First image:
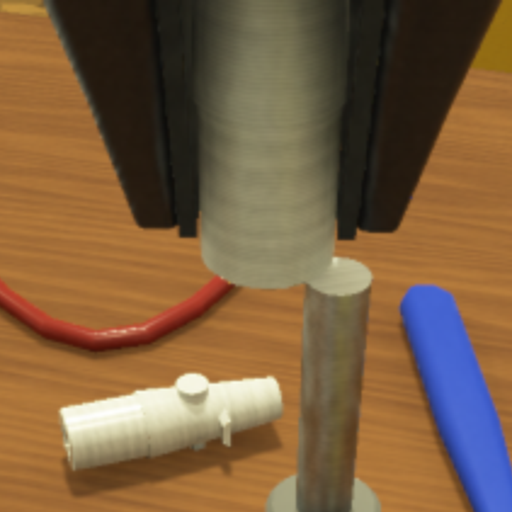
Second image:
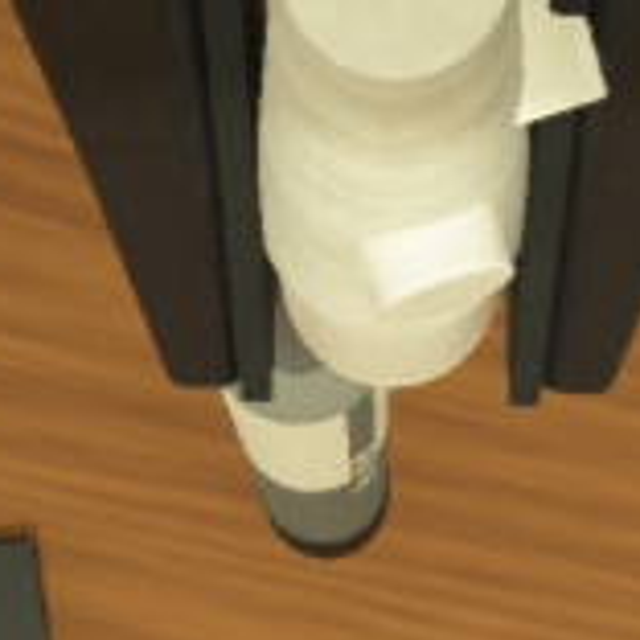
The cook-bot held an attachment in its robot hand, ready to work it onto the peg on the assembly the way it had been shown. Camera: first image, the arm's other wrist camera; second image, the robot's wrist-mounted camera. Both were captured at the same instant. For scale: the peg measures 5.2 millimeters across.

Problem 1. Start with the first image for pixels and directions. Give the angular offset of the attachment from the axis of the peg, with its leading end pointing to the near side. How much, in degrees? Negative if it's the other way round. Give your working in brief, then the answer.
Leading end at [267, 253]
10 mm back along its center line: [269, 128]
If it were straight, that would be at [269, 128]
The difference has a component of 0.0 px to the far side
At about 6.79 px/mm, that's 0.0 / 6.79 = 0.0 mm
Its back end leans asin(0.0 / 10) = 0° that way
Answer: 0
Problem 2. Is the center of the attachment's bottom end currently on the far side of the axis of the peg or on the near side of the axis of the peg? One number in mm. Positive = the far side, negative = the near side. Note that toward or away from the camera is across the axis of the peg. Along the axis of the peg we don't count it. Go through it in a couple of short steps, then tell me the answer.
The first image: leading end at [267, 253], peg at [338, 276]
The second image: leading end at [391, 273], peg at [276, 212]
Let g be the gap along the axis, d the offset away from the first image's camera, and s the offset to the right in the first image
s ≈ -5.6 mm
In the first image it looks 1.4 mm out along the axis: 0.84 g + 0.54 d + 0.02 s = 1.4
In the second image it looks -3.5 mm out along the axis: 0.27 g - 0.94 d + 0.22 s = -3.5
Solving: g = 0.2 mm, d = 2.5 mm
Answer: 2.5
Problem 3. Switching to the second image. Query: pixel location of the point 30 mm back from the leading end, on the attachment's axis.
[394, 38]
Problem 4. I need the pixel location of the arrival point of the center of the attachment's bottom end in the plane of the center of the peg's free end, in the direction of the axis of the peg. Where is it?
[391, 274]
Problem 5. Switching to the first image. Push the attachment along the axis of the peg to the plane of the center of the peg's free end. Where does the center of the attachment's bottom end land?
[267, 255]
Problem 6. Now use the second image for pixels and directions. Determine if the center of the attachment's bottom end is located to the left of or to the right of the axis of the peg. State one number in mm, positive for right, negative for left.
5.5
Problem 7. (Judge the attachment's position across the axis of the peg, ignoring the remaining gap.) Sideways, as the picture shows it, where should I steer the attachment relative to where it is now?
Further left
